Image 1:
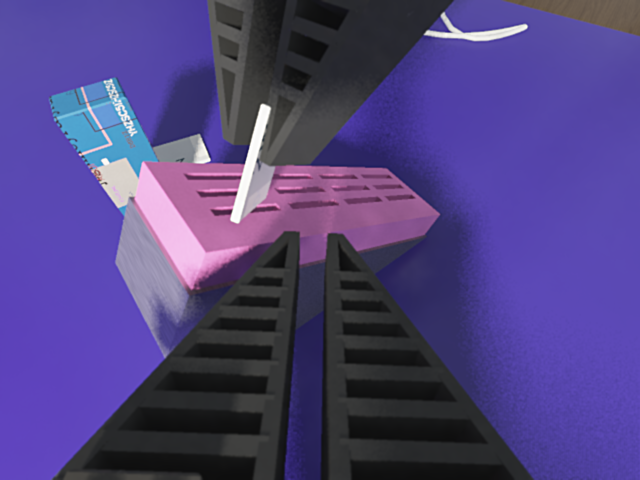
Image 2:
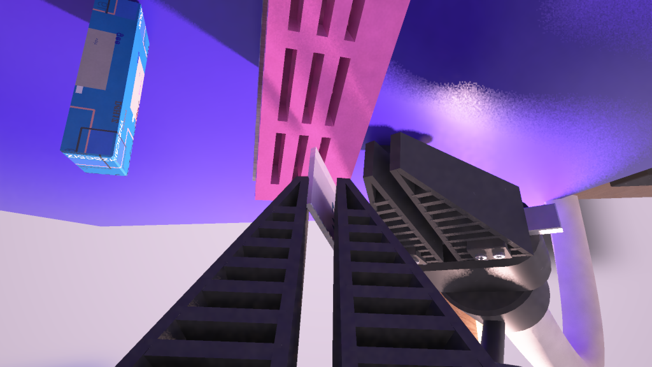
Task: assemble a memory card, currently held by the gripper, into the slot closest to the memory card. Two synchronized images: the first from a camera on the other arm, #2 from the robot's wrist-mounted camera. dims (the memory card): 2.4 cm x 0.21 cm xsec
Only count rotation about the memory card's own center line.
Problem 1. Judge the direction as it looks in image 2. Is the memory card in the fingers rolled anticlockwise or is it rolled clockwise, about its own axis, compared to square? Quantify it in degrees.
24.8 degrees anticlockwise
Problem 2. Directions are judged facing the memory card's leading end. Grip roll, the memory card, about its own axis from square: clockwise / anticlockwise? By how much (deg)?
24.8 degrees clockwise
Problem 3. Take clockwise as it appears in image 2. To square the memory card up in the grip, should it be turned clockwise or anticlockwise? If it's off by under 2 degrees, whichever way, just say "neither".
Clockwise
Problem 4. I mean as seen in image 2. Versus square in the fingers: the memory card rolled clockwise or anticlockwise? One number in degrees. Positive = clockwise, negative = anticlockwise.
-24.8
